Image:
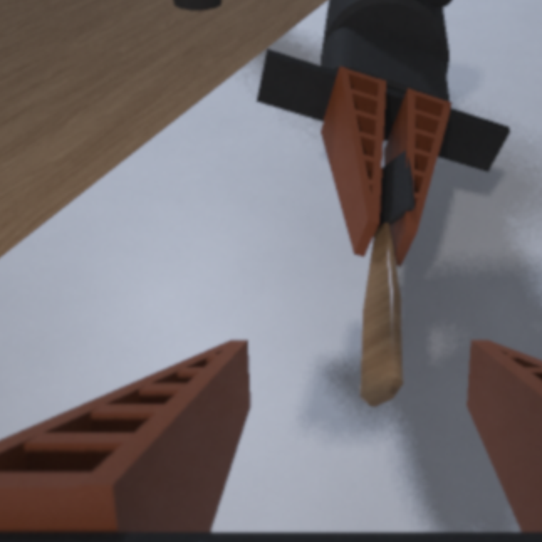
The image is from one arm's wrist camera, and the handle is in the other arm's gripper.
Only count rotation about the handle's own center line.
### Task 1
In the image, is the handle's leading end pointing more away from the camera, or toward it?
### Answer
Toward

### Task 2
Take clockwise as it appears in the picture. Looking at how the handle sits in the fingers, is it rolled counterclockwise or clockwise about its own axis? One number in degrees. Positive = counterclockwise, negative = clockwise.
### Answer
-30.8
